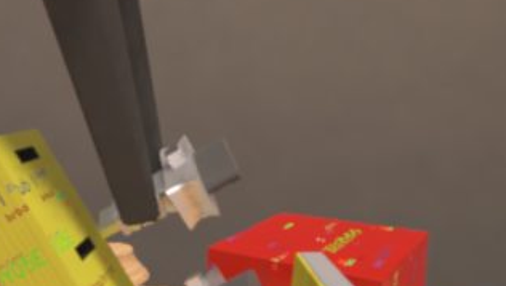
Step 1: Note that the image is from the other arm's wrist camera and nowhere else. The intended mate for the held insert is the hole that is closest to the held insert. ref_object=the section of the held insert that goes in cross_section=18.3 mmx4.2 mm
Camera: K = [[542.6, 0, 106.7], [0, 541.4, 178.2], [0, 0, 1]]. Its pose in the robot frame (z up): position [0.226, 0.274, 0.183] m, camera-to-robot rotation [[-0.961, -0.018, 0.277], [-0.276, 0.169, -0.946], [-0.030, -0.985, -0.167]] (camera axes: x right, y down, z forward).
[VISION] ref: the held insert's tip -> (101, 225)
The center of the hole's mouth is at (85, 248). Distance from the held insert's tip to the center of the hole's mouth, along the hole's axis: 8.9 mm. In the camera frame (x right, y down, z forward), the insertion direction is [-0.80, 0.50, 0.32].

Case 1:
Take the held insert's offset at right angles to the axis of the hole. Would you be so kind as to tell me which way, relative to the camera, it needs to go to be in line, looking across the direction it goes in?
Toward the camera
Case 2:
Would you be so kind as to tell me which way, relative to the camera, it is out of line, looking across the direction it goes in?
Away from the camera
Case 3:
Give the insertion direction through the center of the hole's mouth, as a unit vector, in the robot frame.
[0.85, 0.00, -0.52]
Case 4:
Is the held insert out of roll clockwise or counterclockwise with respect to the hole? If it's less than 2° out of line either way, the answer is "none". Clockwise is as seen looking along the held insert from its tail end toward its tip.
counterclockwise
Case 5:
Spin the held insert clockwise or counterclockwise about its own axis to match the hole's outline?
clockwise
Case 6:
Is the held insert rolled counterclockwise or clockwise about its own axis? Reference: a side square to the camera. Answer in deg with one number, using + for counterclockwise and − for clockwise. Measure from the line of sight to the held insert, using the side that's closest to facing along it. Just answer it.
27
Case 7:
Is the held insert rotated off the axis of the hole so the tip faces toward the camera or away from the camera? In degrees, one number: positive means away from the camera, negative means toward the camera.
-4
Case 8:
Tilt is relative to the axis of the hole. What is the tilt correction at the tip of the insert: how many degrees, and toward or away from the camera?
4° away from the camera
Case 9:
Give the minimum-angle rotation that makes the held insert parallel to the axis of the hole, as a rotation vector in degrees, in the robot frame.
[-2, 3, -3]
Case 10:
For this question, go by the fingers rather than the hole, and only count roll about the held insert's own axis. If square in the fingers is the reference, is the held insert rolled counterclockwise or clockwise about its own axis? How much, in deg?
counterclockwise, 22°
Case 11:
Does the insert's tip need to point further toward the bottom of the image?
Yes
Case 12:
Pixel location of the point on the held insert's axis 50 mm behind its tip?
(196, 175)
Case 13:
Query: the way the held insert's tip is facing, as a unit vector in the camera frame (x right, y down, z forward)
[-0.85, 0.46, 0.26]
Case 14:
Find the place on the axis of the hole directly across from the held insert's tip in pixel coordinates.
(101, 239)
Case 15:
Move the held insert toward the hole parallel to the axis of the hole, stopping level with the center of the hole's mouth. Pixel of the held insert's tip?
(86, 233)
